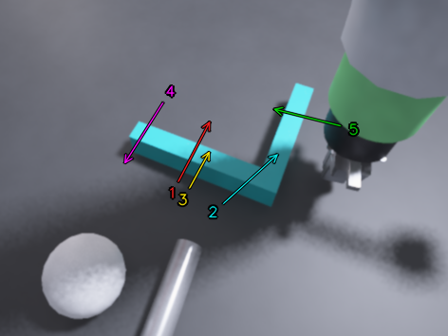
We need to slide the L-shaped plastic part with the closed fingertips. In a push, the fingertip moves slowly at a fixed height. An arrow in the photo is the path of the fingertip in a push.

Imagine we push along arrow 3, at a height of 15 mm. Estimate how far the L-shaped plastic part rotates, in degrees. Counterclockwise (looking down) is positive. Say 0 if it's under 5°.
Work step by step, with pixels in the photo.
The push goes from [189, 188] to [209, 152].
In the photo, it goes mostly up.
The center of mass is at [240, 150].
The push's line passes left of the center of mass.
Pushing up, left of the center of mass, turns it clockwise.
Answer: -11
